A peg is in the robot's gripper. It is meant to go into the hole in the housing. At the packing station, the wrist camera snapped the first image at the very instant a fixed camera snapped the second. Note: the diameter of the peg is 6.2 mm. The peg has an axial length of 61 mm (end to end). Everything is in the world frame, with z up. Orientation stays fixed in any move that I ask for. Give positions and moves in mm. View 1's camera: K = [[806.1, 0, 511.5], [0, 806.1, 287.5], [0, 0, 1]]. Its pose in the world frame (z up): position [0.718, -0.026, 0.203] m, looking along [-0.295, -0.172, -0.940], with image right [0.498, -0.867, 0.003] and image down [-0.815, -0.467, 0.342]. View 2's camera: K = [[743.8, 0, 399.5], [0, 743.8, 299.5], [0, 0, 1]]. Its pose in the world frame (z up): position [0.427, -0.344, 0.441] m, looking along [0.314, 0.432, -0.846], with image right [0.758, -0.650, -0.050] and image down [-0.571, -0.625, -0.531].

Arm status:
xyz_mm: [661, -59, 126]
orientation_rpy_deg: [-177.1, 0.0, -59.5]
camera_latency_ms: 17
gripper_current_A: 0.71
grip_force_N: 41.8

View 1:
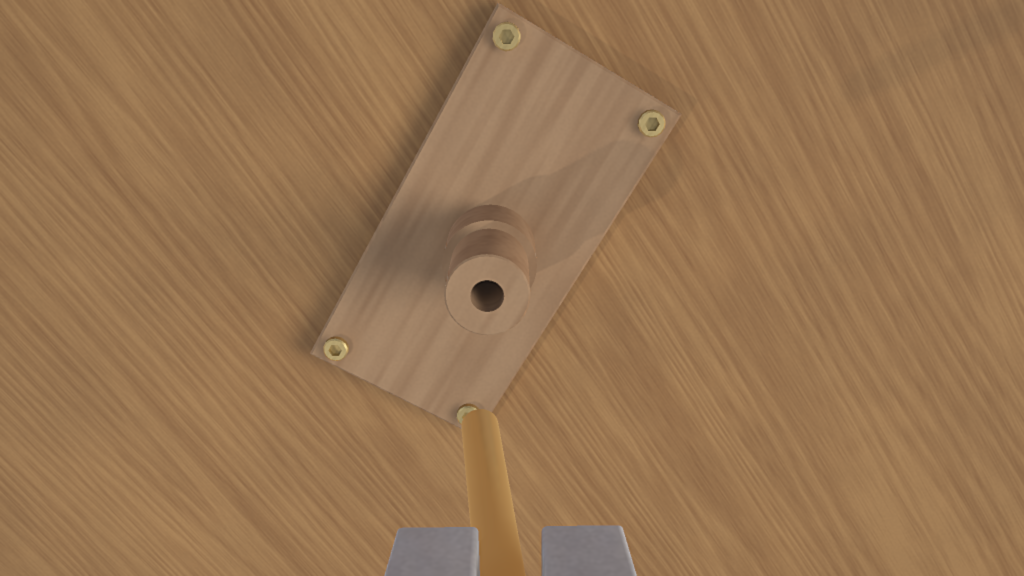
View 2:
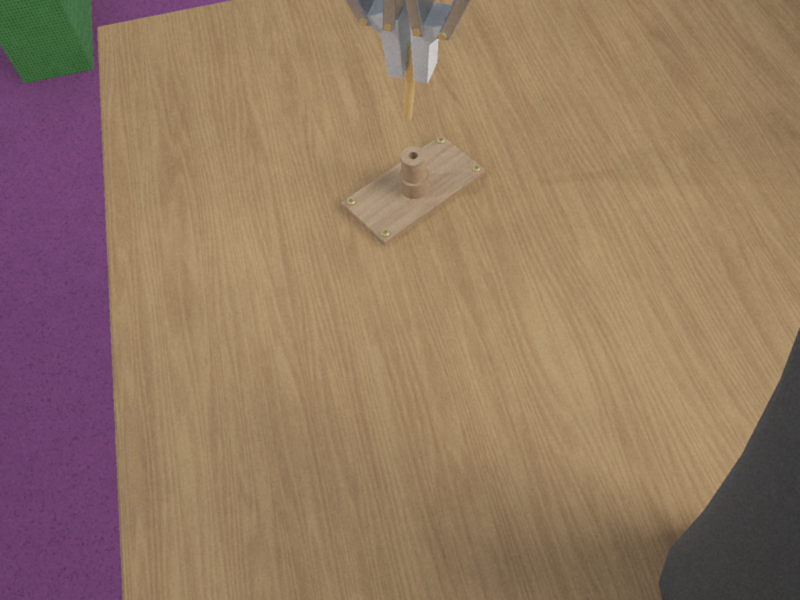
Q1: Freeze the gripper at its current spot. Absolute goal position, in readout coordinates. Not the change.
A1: [661, -59, 126]
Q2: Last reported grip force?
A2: 41.8 N
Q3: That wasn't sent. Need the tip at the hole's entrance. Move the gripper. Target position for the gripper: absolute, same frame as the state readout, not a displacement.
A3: [667, -56, 82]
